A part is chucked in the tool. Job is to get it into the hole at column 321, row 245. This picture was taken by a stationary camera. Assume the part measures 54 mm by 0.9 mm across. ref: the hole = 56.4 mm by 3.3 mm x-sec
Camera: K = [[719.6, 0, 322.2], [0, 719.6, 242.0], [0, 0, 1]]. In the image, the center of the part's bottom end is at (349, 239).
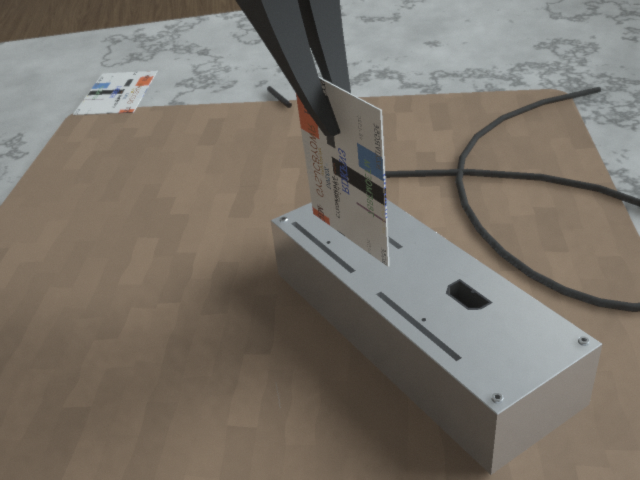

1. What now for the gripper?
Tilt the part's tail end 7° further from the camera, pivoting on its leading end. Roll it 6° clockwise, as seen from its tail end. Move the part 14.4 mm to the left and 23.4 mm further from the camera. Then push it straight in.
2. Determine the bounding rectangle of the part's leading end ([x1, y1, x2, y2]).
[315, 214, 387, 265]
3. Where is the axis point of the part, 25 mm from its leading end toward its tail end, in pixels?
(345, 200)
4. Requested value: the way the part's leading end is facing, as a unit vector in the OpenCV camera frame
[0.10, 0.72, 0.69]
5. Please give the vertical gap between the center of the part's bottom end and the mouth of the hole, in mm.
20.3
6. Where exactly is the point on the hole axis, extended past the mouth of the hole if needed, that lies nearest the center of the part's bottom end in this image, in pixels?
(318, 214)
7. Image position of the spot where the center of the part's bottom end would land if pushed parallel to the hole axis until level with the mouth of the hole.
(351, 271)
